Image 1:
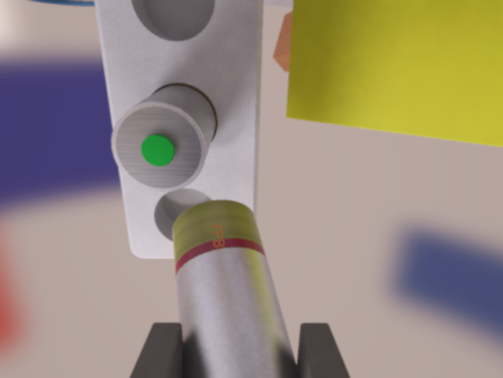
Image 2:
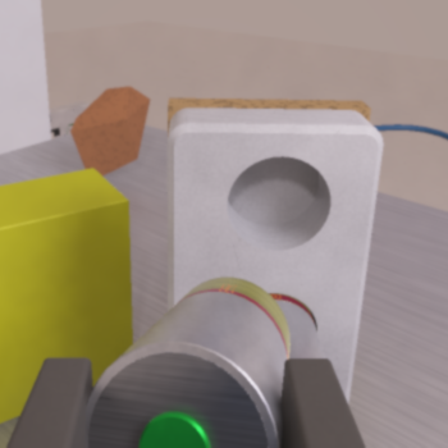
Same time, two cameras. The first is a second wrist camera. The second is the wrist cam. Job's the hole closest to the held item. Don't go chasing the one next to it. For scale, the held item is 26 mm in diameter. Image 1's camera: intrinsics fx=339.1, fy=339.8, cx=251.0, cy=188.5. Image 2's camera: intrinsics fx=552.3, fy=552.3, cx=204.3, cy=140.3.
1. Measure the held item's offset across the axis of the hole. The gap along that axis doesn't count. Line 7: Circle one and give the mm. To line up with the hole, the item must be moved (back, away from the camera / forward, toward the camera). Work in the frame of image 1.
Back, away from the camera, 18.7 mm
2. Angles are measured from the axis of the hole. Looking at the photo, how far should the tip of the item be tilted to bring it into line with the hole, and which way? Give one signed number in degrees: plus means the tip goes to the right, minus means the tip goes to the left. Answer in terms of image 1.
17°
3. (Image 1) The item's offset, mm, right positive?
10.3 mm
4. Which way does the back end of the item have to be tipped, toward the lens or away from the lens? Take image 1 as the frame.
Toward the lens
